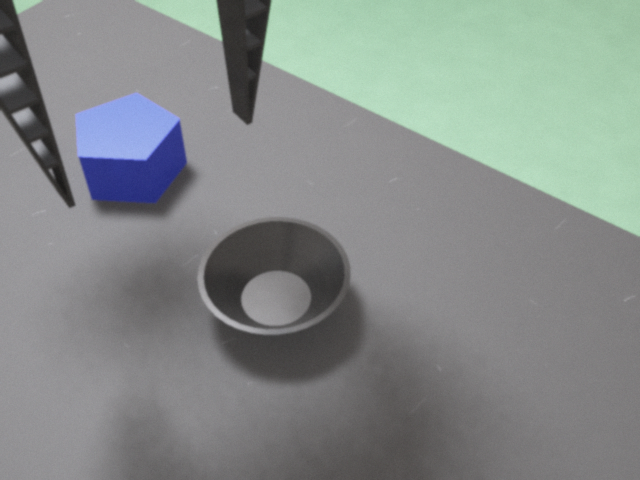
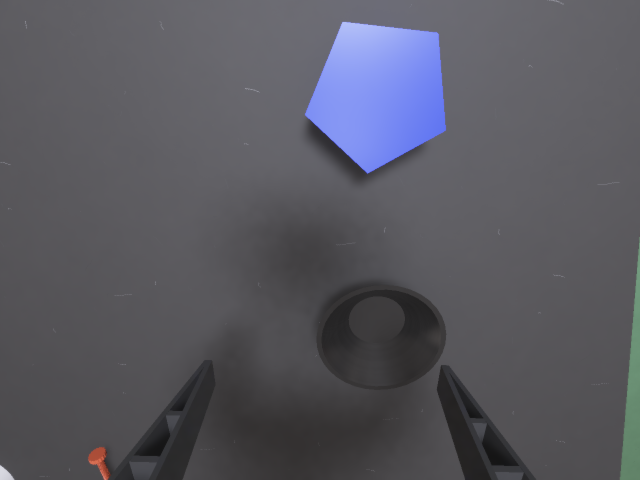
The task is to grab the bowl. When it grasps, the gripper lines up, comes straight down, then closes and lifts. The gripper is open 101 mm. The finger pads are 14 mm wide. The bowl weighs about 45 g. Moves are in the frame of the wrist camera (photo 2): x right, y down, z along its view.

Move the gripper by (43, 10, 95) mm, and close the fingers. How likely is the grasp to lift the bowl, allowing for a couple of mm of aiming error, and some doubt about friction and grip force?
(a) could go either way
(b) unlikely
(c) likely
c

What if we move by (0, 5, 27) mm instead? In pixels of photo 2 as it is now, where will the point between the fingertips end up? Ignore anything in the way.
(324, 364)

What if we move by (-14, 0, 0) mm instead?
(294, 375)

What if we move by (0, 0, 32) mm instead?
(324, 353)

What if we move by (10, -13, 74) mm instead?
(338, 313)
